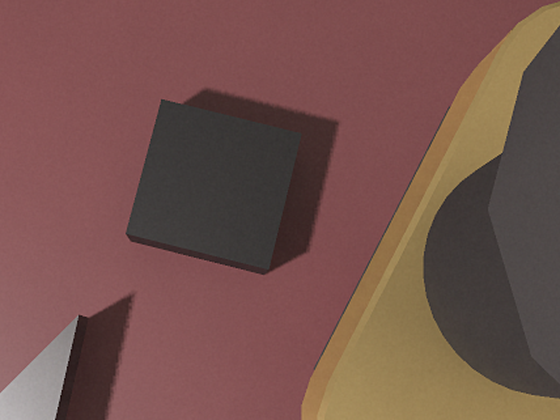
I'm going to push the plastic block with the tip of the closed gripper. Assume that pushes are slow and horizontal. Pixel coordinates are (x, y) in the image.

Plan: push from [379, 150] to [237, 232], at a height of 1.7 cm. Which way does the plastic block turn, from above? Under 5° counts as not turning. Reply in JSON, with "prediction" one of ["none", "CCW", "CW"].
{"prediction": "CW"}
